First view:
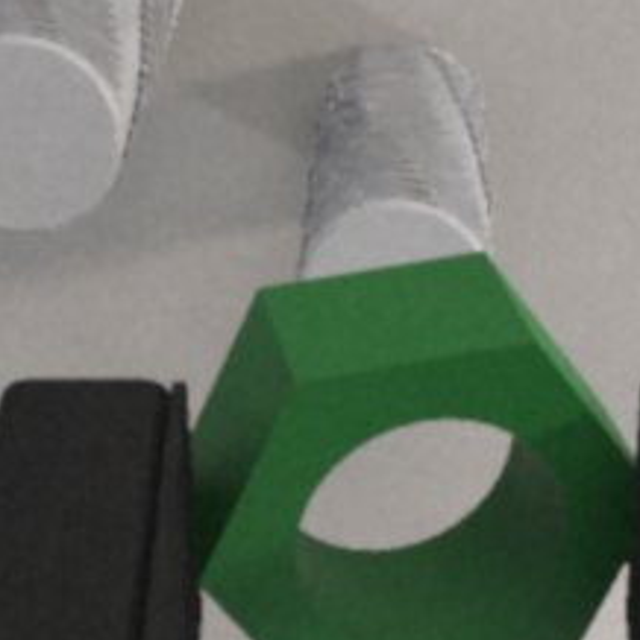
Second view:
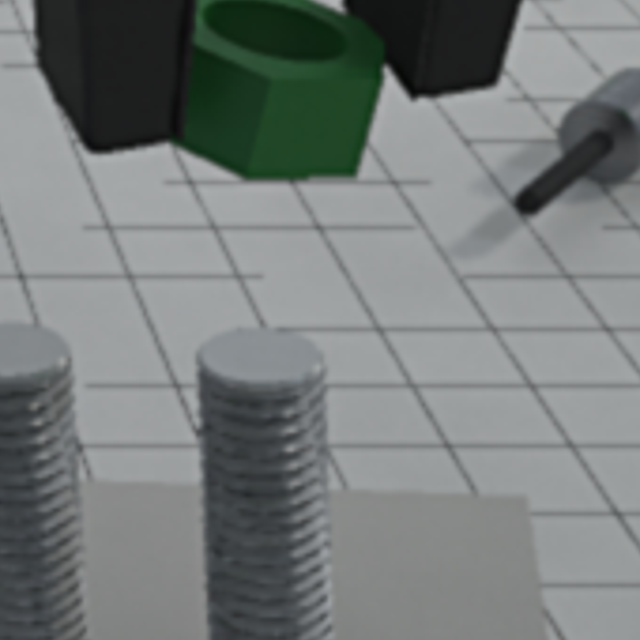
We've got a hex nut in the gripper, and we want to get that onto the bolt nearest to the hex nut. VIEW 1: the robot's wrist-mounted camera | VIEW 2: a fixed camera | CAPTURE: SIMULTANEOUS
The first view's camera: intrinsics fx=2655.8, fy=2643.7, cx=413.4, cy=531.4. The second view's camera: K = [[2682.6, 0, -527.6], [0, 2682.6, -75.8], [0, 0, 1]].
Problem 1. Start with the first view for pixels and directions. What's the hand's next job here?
Tilt the hex nut's tail end 13 degrees left and 7 degrees towards the camera, pivoting on its leading end. Then push it straight on.
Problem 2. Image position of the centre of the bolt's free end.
(396, 297)
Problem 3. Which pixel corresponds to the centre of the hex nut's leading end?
(386, 438)
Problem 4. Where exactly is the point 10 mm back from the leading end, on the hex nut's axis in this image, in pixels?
(431, 539)
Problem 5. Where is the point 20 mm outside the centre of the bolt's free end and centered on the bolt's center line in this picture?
(392, 423)
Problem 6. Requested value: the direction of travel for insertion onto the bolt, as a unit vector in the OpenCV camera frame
[0.00, -0.40, 0.92]
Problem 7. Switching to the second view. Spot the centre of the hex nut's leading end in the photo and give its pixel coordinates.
(248, 129)
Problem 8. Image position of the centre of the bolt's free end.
(260, 354)
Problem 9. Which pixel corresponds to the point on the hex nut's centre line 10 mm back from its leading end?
(273, 31)
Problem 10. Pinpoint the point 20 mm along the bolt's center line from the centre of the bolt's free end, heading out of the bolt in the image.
(253, 158)
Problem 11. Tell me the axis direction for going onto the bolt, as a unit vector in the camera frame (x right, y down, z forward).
[0.12, 0.94, 0.31]
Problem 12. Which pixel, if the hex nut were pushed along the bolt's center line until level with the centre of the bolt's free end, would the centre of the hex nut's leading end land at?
(256, 353)
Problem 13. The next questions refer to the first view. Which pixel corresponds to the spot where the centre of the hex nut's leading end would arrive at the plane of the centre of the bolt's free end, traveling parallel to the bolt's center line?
(391, 292)
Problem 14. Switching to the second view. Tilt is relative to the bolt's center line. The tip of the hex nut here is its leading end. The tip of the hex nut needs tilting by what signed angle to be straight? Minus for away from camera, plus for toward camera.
+2°
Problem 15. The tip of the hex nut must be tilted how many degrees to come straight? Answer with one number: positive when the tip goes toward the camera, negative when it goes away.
+2°
